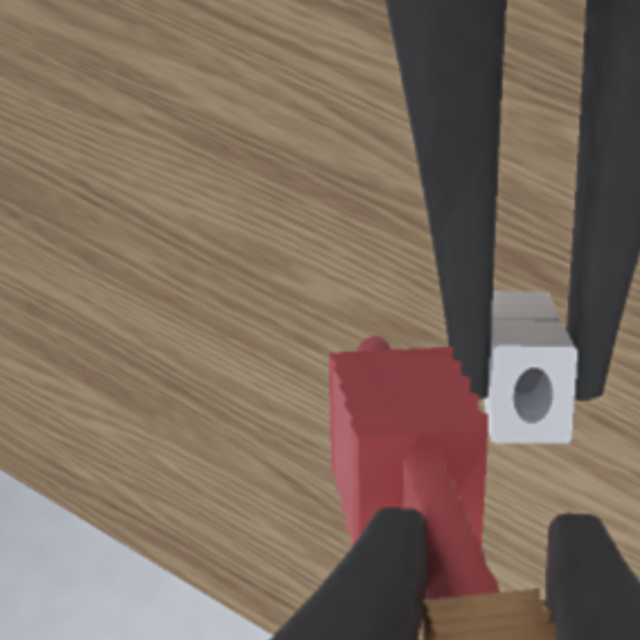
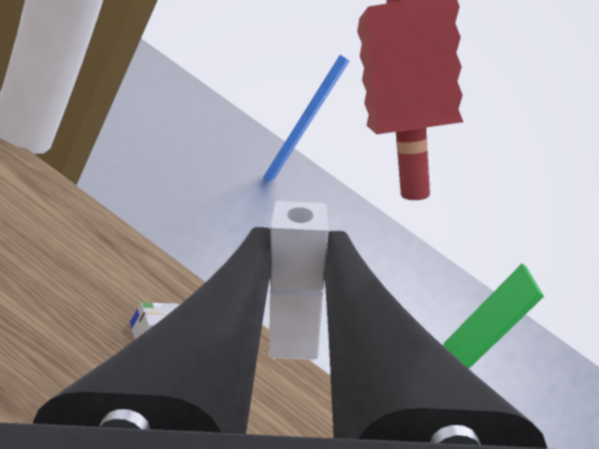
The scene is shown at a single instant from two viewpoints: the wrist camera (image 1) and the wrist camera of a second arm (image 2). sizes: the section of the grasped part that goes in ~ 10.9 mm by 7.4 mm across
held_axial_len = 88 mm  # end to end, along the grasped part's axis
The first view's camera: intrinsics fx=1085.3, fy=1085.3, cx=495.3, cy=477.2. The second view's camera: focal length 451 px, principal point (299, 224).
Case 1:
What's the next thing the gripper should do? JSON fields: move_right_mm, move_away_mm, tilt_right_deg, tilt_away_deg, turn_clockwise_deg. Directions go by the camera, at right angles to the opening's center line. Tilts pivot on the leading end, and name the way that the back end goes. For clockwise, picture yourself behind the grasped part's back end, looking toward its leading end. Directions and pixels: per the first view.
{"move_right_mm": 28.1, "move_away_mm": 12.7, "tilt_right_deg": -10, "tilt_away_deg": -9, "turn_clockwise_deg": 0}
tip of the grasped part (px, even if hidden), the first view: (373, 363)
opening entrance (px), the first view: (533, 395)
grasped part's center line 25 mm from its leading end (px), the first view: (398, 429)
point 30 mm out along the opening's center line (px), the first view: (551, 454)
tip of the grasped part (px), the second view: (415, 195)
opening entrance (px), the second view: (300, 214)
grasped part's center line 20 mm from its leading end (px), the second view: (409, 116)
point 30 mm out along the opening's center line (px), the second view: (305, 109)
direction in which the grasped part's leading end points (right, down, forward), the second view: [0.14, 0.94, 0.30]
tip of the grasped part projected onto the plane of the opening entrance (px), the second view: (409, 233)
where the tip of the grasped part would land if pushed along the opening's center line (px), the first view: (375, 346)

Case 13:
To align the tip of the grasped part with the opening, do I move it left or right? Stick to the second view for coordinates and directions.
left

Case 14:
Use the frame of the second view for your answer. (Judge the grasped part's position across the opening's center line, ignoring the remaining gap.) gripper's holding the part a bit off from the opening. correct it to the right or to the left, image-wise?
to the left
